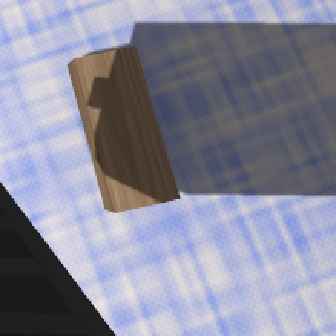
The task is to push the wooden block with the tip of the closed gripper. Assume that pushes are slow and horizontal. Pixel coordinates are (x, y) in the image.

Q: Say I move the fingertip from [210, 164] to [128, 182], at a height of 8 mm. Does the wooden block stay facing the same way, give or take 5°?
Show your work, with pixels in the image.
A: In the image, it goes mostly left.
The center of mass is at [120, 127].
The push's line passes below the center of mass.
Pushing left, below the center of mass, turns it clockwise.
Answer: No
